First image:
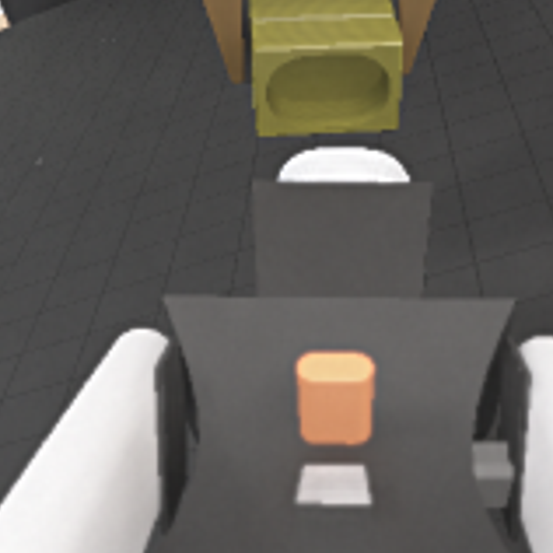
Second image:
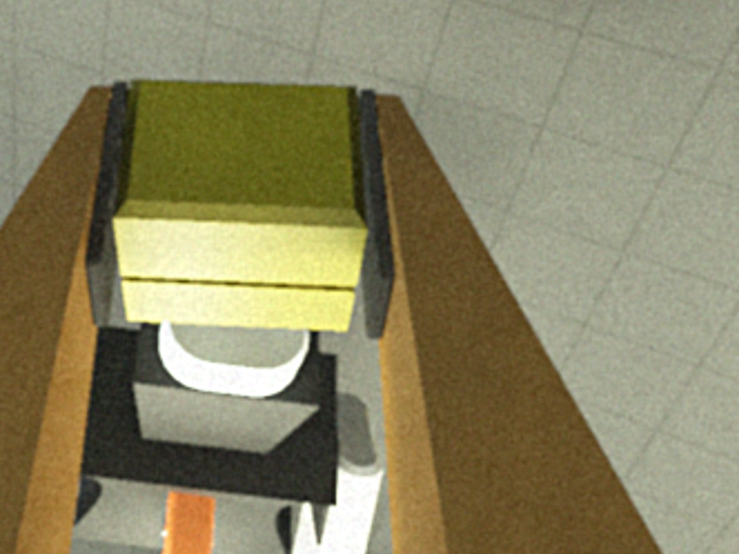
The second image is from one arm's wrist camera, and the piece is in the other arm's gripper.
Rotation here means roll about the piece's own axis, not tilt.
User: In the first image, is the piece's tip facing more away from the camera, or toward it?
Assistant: away
